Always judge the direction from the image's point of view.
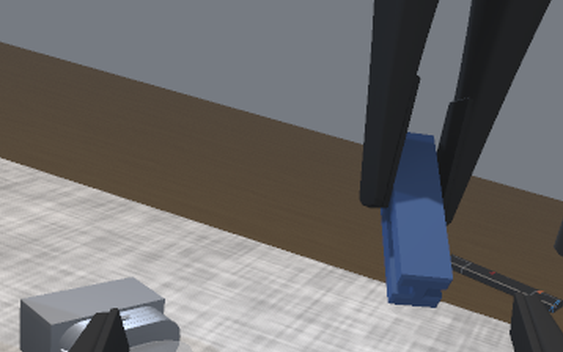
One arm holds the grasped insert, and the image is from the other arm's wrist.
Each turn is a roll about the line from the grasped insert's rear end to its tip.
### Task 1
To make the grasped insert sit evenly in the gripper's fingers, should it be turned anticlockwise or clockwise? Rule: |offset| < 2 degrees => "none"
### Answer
clockwise
